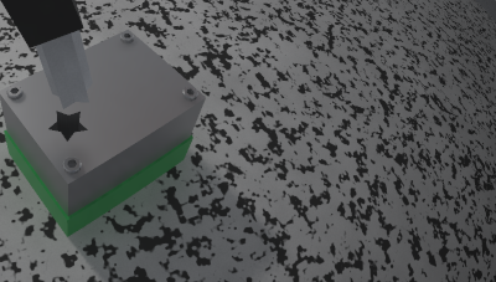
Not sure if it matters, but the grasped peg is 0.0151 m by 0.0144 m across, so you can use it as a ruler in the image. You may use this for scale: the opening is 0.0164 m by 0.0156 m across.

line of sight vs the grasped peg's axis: 45 deg
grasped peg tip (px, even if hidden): (73, 94)

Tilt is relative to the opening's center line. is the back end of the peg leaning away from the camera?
yes

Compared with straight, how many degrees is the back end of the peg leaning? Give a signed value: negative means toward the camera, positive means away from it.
+3°

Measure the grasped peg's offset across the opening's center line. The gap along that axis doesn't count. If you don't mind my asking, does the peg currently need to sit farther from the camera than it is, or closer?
farther

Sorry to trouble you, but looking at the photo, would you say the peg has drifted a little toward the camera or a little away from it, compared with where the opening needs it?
toward
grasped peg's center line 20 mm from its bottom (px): (61, 52)
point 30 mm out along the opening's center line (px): (67, 73)

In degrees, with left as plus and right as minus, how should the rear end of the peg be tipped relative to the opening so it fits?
-12°

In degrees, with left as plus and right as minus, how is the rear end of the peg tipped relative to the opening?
+12°
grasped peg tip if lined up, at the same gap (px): (67, 86)
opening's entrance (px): (68, 124)

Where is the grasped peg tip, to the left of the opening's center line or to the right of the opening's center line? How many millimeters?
right, 2.3 mm

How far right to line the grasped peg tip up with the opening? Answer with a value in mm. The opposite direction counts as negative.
-2.3

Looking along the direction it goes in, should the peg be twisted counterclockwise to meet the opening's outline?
Yes.
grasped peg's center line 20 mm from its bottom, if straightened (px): (74, 53)

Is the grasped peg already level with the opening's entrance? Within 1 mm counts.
no
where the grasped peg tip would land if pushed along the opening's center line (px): (73, 131)
